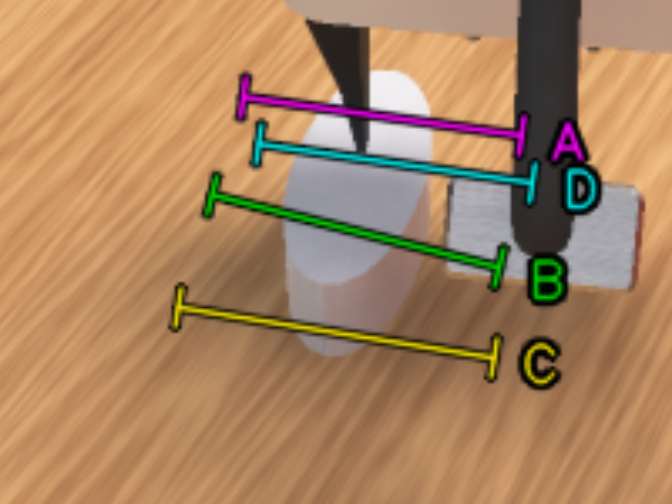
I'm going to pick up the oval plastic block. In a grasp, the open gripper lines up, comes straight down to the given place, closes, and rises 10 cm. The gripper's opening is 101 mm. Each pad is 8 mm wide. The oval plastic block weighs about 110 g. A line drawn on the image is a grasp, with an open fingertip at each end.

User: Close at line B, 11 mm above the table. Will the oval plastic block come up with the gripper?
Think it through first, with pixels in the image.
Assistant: Open fingertips: [212, 195] and [499, 267]
Way in: clear.
The fingers overlap it by 23 mm from their tips.
Width at the pads: 43 mm
Once gripped, the pads press on it head-on.
Weight: about 110 g
Center of mass: [360, 207], 5 mm horizontally from the middle of where it's gripped
The pads can hold that.
Answer: Yes.
